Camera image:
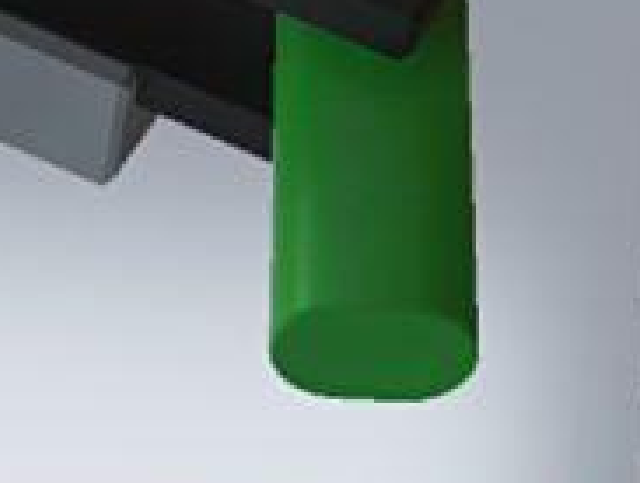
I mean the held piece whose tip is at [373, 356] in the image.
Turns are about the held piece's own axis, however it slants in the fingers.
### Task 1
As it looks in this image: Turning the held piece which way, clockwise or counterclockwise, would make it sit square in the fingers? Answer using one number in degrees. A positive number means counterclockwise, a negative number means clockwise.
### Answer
-6
